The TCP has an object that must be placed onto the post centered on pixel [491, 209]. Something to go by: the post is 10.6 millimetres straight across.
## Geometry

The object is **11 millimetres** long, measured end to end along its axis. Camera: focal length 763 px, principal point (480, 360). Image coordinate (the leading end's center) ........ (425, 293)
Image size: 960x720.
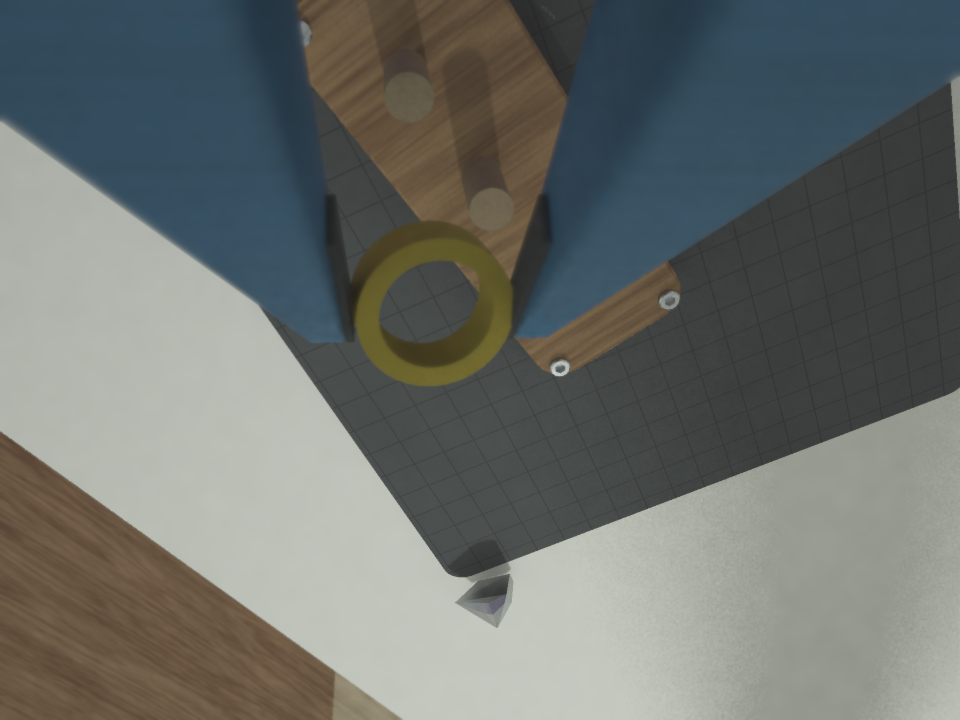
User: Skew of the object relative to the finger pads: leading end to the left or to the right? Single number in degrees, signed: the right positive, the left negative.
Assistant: -9
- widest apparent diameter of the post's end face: 45 px
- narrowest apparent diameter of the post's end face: 42 px
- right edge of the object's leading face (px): (497, 273)
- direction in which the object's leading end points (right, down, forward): [-0.26, -0.46, 0.85]
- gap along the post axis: 37 mm
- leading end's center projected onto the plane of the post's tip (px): (418, 219)
